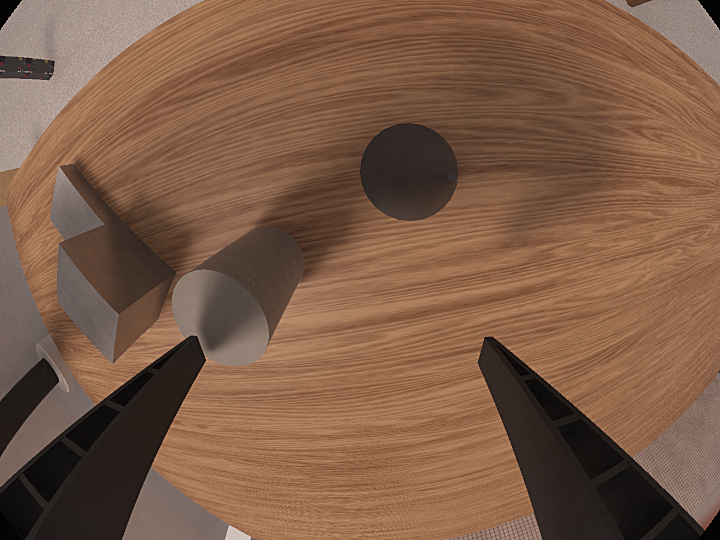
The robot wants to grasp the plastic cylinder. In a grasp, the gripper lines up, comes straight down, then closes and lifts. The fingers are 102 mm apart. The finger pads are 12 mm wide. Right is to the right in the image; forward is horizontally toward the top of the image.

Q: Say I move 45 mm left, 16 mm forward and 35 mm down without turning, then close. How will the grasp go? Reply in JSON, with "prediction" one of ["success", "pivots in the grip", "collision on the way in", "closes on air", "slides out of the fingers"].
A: {"prediction": "success"}

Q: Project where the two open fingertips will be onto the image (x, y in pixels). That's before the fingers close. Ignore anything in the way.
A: (160, 272) and (355, 269)

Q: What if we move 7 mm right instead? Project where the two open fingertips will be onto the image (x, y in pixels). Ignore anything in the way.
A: (217, 350) and (498, 348)

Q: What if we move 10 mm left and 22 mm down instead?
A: (206, 317) and (438, 318)
